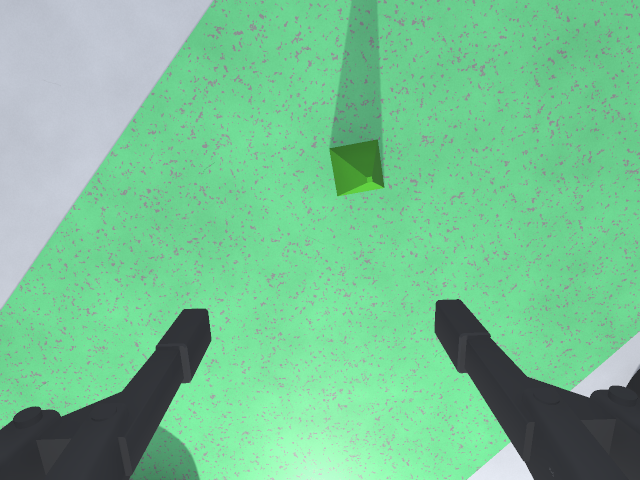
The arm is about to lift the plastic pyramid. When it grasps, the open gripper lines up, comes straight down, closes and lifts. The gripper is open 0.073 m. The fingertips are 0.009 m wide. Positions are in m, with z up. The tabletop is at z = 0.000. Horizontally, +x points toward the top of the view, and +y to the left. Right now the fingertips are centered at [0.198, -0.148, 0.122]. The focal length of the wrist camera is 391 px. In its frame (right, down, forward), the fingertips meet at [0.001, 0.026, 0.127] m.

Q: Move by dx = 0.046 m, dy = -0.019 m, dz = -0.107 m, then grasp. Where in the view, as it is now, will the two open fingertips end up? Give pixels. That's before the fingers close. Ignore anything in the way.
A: [288, 158] and [418, 153]

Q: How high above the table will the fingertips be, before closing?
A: 0.015 m

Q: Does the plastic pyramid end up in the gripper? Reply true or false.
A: true

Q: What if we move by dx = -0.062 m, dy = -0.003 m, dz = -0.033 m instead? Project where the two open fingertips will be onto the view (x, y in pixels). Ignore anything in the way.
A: [246, 414] and [409, 408]

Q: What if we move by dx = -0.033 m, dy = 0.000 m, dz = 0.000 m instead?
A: [217, 411] and [427, 403]

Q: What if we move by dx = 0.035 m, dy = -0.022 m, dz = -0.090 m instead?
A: [292, 182] and [431, 177]

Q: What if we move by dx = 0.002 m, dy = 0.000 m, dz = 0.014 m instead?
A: [197, 343] and [449, 334]
